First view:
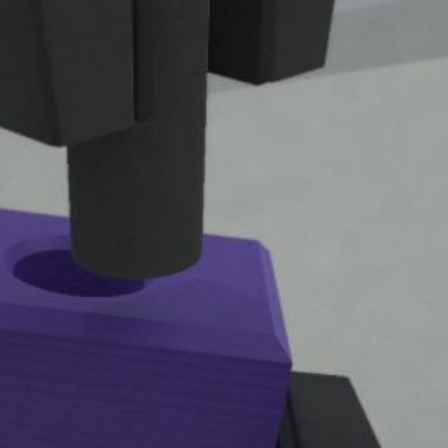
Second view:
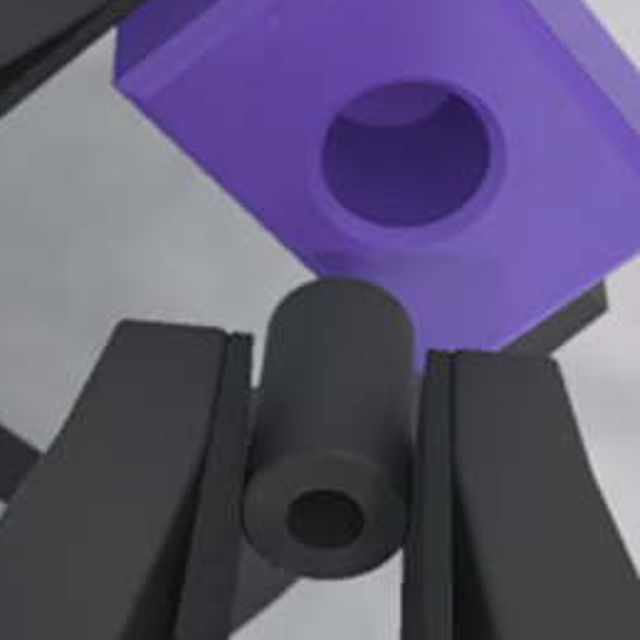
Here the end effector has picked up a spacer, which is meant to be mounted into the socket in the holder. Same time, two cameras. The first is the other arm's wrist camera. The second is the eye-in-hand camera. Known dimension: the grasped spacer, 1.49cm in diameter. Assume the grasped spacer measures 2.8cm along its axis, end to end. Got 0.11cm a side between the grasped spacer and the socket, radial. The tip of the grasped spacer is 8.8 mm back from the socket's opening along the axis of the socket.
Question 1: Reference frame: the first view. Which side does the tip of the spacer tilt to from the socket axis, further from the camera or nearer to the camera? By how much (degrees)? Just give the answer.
further, 3 degrees
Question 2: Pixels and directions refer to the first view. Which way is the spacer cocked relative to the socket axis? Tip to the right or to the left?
right
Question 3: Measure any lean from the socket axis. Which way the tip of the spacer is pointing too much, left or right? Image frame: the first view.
It points too much to the right.
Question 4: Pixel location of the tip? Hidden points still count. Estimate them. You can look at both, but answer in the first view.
(136, 250)
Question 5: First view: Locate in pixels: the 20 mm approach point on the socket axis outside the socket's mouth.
(95, 110)
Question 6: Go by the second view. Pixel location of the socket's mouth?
(407, 164)
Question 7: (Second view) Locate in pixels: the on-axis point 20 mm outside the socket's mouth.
(429, 279)
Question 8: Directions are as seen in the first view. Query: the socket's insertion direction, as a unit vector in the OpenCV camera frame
[-0.12, 0.87, 0.49]
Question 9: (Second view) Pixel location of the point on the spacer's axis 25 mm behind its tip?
(327, 496)
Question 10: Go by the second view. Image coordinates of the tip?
(341, 339)
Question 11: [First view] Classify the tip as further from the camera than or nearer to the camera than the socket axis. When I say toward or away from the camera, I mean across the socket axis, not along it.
nearer
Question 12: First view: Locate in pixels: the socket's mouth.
(80, 264)
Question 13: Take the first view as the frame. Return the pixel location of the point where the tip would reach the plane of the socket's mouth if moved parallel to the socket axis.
(128, 320)
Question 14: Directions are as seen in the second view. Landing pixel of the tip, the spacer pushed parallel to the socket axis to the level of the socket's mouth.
(335, 289)
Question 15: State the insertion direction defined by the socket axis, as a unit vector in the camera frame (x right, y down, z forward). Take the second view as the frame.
[-0.14, -0.62, 0.77]
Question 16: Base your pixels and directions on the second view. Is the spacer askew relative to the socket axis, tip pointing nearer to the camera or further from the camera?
further
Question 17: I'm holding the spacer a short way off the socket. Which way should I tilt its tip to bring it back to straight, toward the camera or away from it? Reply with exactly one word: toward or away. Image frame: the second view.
toward
